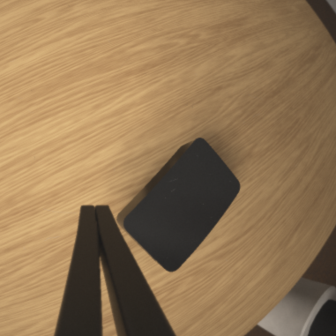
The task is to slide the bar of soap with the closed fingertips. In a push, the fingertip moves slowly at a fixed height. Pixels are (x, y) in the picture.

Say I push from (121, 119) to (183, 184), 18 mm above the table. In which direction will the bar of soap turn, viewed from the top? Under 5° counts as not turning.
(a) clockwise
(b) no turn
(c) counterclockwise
a
